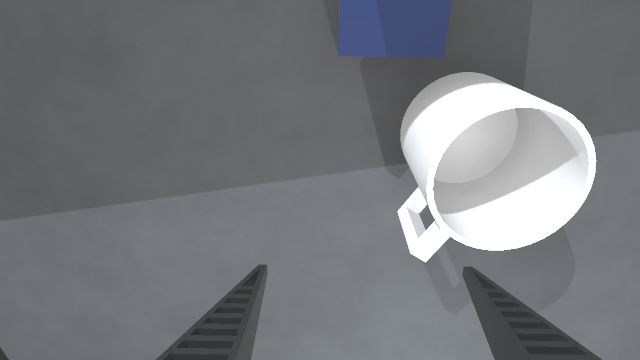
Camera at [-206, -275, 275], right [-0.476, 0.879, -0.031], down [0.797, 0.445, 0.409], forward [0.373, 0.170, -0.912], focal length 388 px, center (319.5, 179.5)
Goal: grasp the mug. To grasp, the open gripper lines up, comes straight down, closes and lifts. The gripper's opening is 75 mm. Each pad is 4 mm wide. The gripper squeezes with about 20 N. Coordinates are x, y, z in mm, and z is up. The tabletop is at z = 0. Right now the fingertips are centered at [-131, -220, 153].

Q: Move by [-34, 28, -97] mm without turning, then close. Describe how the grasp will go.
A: It's held firmly, and lifts cleanly.
